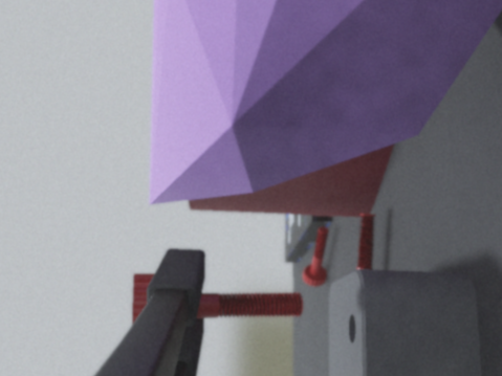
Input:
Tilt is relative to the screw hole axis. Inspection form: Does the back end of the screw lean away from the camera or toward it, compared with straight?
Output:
The back end leans 11° toward the camera.

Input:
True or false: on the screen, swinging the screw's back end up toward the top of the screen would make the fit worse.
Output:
False

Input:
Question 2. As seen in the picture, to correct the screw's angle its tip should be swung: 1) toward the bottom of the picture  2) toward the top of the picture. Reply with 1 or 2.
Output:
1

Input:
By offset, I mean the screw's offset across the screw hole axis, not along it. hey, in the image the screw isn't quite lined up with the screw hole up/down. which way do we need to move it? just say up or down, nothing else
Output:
down
